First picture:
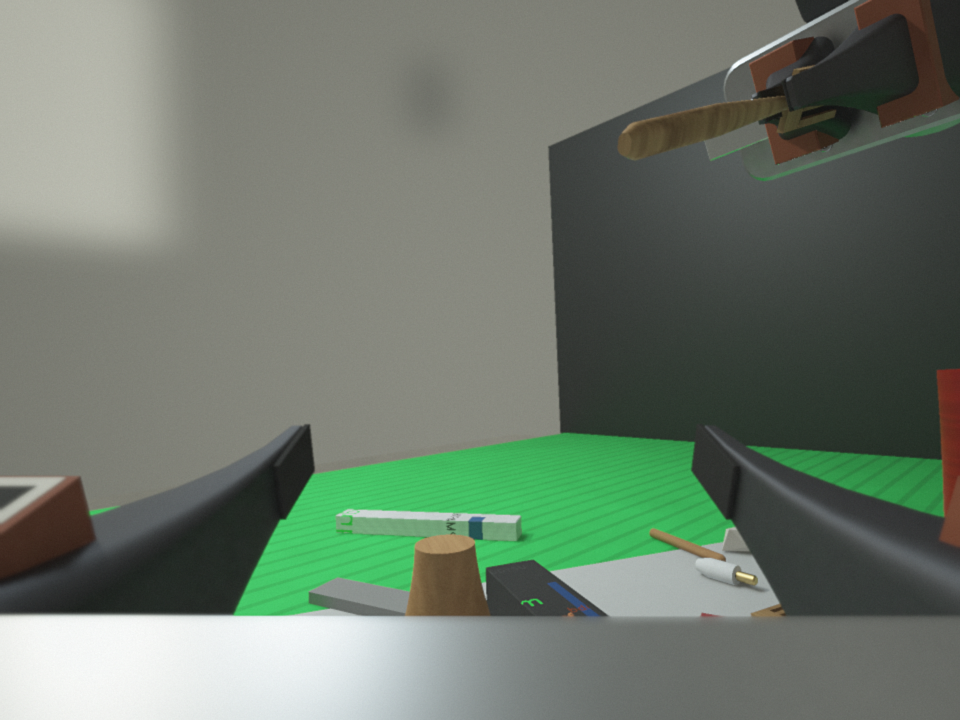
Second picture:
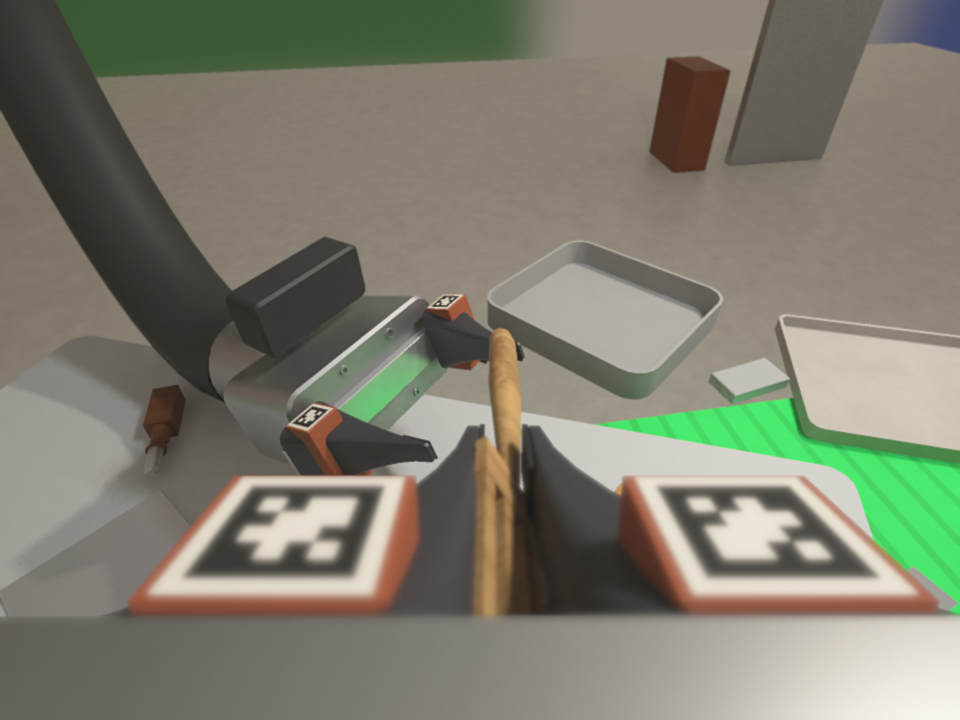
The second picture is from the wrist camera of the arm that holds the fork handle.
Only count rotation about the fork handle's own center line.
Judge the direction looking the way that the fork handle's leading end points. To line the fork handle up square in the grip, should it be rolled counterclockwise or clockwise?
Clockwise

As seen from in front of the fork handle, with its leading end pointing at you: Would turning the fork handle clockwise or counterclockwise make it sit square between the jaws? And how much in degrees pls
Counterclockwise, 30 degrees

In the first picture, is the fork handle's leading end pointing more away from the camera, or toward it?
Toward

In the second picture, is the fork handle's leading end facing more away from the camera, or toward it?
Away
